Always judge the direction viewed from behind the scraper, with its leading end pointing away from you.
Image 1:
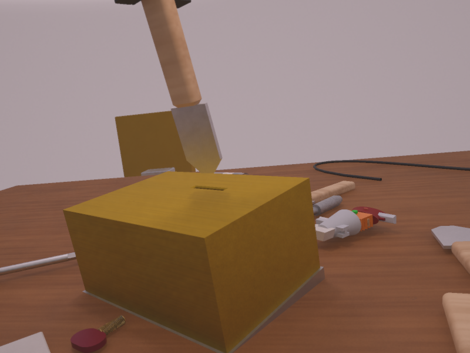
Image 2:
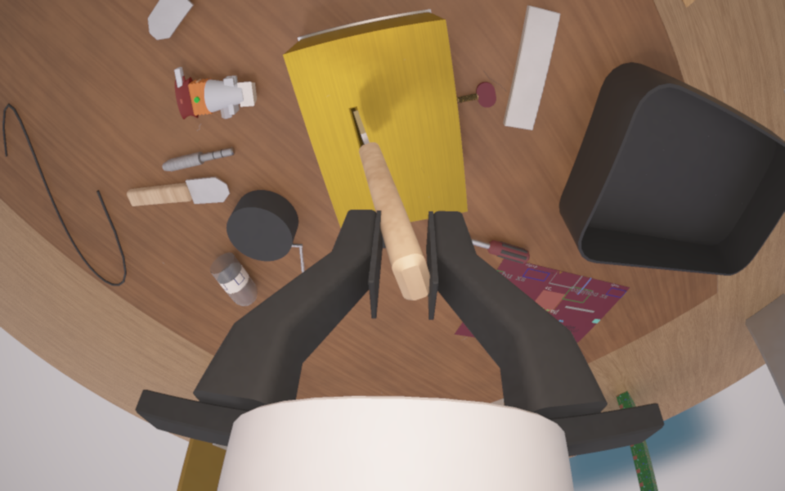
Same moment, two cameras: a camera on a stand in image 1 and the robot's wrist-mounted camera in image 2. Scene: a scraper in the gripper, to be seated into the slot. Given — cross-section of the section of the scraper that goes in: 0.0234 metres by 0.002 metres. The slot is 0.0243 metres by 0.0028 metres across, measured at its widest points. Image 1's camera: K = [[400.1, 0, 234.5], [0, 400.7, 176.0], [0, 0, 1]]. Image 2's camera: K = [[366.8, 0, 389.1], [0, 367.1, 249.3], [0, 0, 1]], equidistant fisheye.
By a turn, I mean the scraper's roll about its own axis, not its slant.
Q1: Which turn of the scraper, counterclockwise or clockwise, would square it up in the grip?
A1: clockwise

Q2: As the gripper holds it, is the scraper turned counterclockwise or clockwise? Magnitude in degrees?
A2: counterclockwise, 16 degrees
